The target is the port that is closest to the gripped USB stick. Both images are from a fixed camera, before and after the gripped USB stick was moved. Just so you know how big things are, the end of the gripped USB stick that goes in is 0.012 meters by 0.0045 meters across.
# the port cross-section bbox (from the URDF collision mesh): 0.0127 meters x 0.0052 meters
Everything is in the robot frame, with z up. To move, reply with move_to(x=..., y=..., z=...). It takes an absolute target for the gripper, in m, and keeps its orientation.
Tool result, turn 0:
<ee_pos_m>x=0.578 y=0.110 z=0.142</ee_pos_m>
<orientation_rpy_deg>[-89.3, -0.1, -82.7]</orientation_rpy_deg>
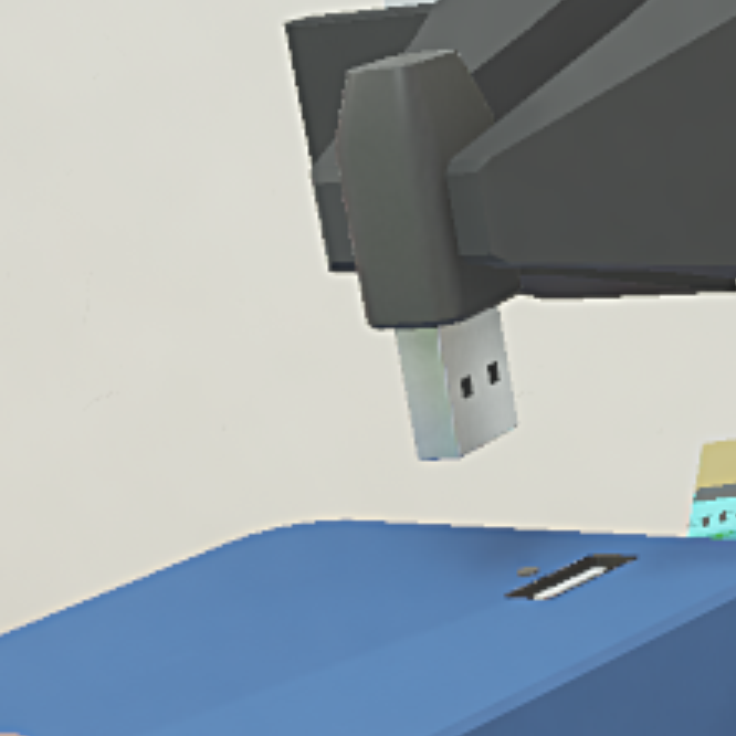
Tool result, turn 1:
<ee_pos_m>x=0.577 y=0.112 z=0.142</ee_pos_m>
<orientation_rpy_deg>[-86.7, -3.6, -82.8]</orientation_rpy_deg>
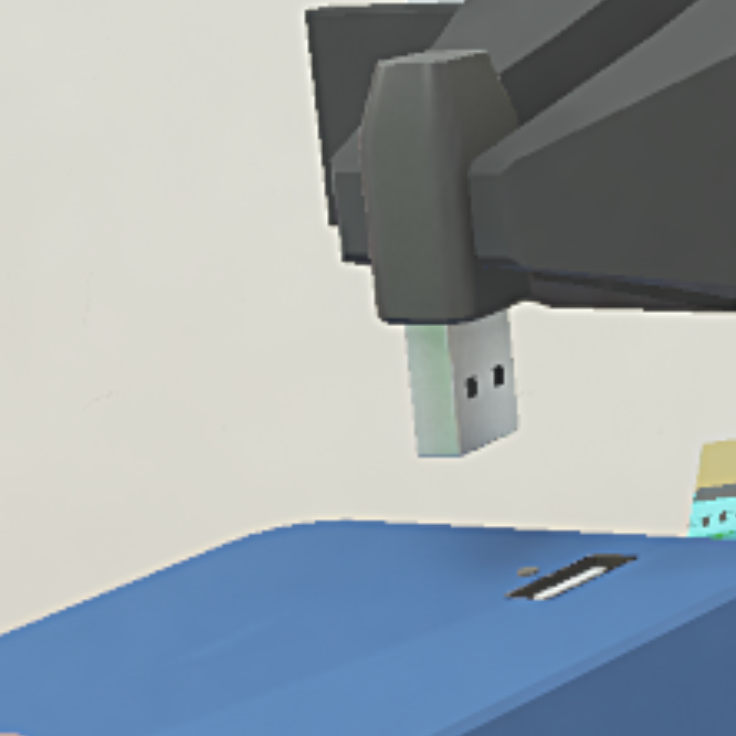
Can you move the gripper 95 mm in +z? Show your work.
Now at x=0.577 y=0.112 z=0.142
Move by x=0.000 y=0.000 z=0.095
x: 0.577 + 0.000 = 0.577
y: 0.112 + 0.000 = 0.112
z: 0.142 + 0.095 = 0.237
Answer: move_to(x=0.577, y=0.112, z=0.237)
